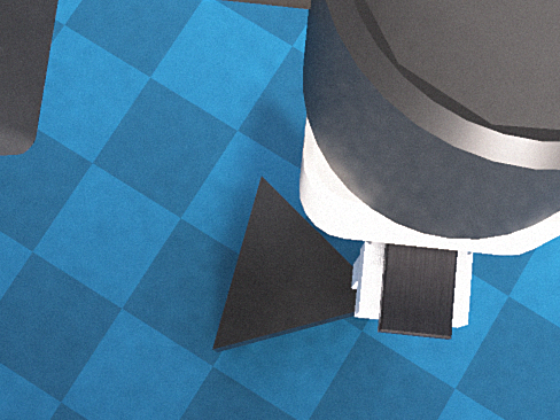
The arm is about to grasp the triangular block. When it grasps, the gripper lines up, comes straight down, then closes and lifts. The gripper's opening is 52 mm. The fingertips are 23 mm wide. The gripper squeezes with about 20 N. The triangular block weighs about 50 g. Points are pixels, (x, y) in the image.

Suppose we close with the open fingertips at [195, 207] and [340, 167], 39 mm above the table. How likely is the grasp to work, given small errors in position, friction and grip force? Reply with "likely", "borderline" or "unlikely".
unlikely
